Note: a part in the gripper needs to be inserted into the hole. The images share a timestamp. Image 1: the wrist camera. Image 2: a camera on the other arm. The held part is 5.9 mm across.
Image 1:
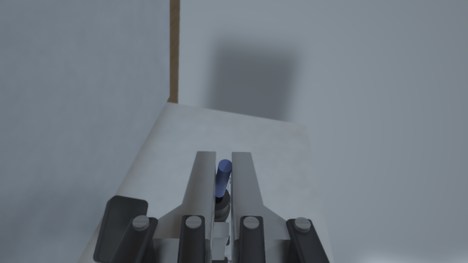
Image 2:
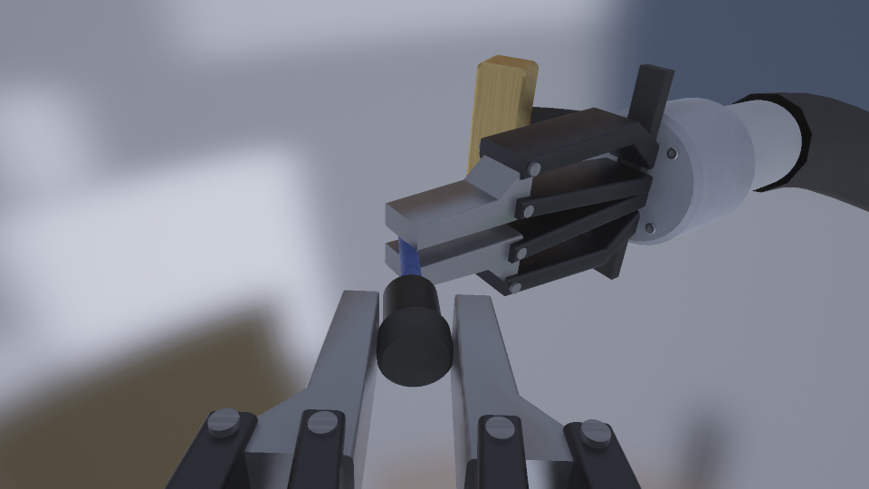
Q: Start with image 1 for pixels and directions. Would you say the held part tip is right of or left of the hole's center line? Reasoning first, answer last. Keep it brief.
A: Tip at (219, 191), hole at (216, 197)
Gap along the axis ≈ 11.5 mm
Pushed straight in, it lands at (218, 199)
Its miss has a component of 2.0 px right
Scale that way ≈ 1.87 px/mm
Offset = 2.0 / 1.87 = 1.1 mm
=> right
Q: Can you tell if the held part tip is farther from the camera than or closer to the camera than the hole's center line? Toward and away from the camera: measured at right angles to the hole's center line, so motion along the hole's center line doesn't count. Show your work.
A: Image 1: tip at (219, 191), hole at (216, 197)
Image 2: tip at (411, 277), hole at (410, 297)
Let g be the gap along the axis, d the offset away from image 1's camera, and s the offset to the right in image 1
s ≈ 1.1 mm
In image 1 it looks 2.7 mm out along the axis: 0.32 g + 0.95 d - 0.01 s = 2.7
In image 2 it looks 5.5 mm out along the axis: 0.56 g + 0.04 d - 0.83 s = 5.5
Solving: g = 11.5 mm, d = -1.0 mm
=> closer
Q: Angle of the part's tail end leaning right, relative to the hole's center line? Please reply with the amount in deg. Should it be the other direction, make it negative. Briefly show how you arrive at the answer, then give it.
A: Tip at (219, 191)
30 mm back along its center line: (225, 166)
If it were straight, that would be at (221, 166)
The difference has a component of 3.7 px right
At about 2.44 px/mm, that's 3.7 / 2.44 = 1.5 mm
Its tail end leans asin(1.5 / 30) = 3° that way, so its tip points left
=> 3
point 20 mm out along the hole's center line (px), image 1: (217, 183)
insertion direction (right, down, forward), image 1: [-0.08, 0.53, 0.85]
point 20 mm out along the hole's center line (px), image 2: (406, 259)
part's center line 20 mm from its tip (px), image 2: (408, 247)
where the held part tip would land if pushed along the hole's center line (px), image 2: (414, 300)
